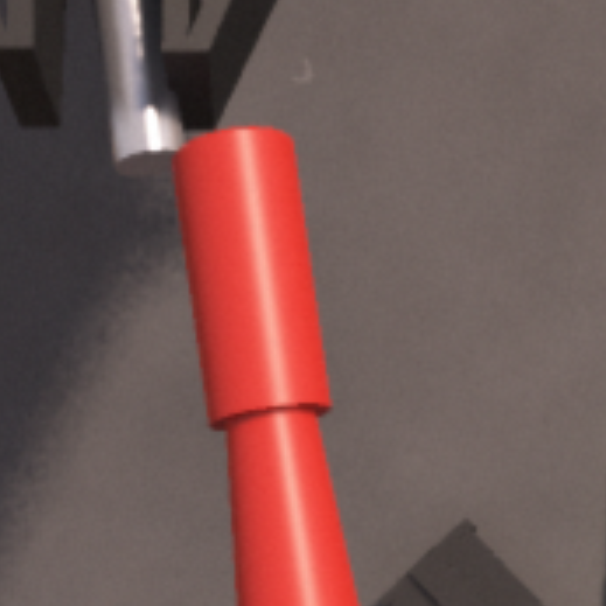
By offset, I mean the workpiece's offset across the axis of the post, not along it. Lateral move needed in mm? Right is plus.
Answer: -7.4 mm
